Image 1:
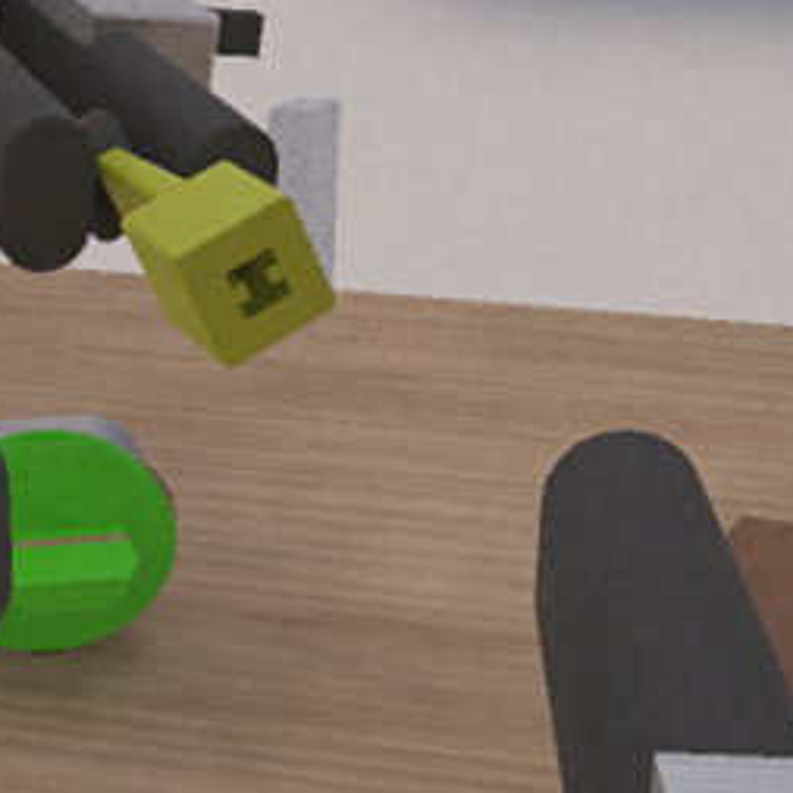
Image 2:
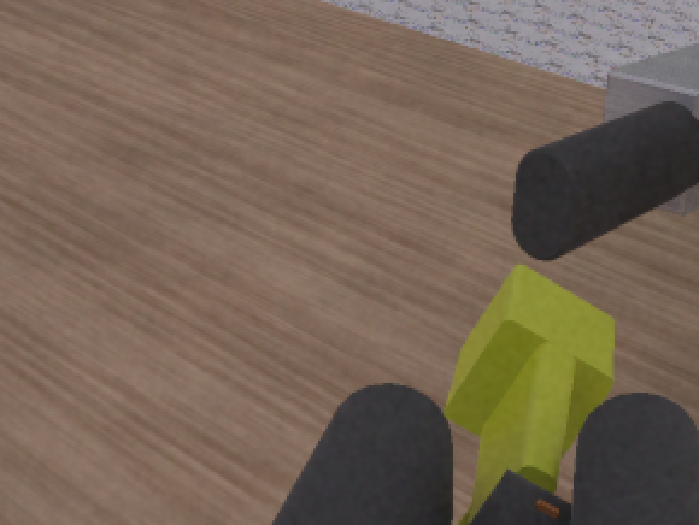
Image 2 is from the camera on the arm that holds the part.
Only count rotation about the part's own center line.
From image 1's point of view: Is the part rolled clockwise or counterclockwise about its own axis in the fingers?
Counterclockwise
